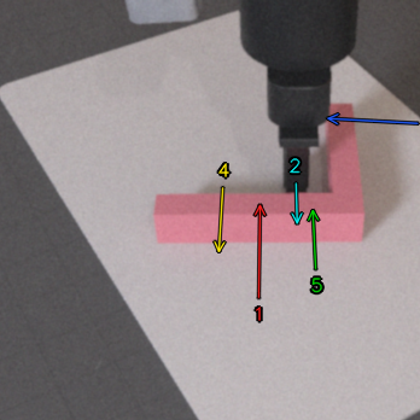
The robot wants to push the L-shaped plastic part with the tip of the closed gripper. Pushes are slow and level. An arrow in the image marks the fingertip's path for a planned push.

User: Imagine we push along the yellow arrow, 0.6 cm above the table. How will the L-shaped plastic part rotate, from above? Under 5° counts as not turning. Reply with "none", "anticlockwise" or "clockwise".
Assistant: anticlockwise
